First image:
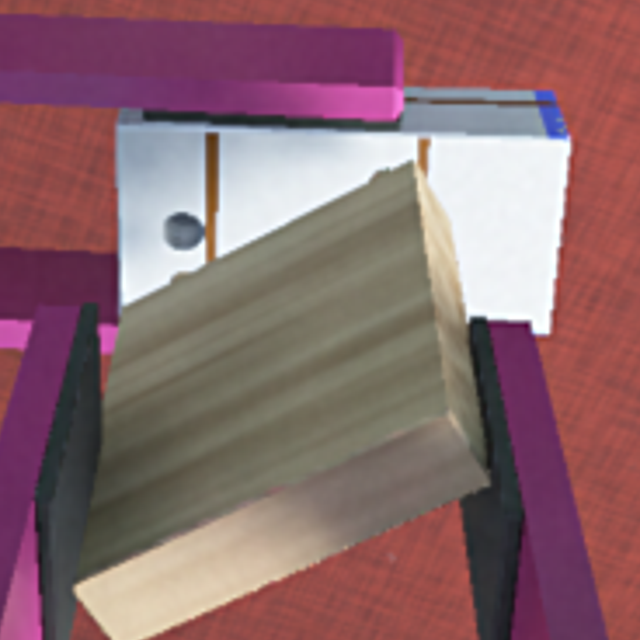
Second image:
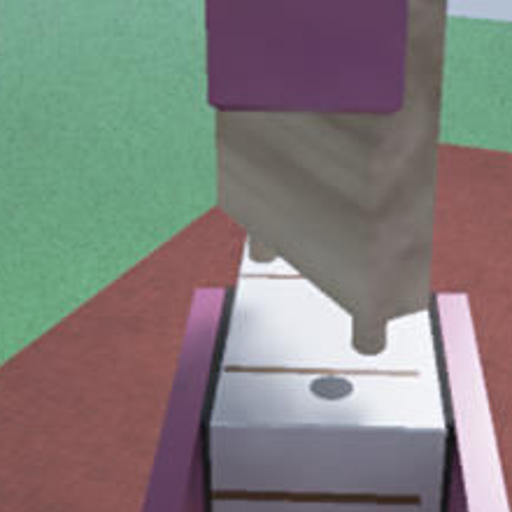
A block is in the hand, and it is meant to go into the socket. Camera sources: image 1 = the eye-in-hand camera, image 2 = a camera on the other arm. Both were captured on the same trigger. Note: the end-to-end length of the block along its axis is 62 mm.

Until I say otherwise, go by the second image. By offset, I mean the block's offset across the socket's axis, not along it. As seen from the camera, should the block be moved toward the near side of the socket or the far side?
far

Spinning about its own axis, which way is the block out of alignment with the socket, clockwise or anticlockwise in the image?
It's out anticlockwise.

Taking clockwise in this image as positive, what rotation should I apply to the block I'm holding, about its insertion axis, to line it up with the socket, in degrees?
+32°

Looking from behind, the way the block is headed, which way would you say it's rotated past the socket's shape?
Counterclockwise.

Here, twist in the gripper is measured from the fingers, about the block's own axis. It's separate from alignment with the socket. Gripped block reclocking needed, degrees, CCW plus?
-32°

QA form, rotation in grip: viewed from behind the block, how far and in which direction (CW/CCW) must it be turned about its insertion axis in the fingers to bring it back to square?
32° CW

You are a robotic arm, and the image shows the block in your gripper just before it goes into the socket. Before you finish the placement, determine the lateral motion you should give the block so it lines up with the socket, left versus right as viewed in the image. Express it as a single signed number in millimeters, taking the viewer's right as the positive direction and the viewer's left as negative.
+3.1 mm

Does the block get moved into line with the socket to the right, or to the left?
right

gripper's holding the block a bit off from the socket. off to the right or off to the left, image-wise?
to the left
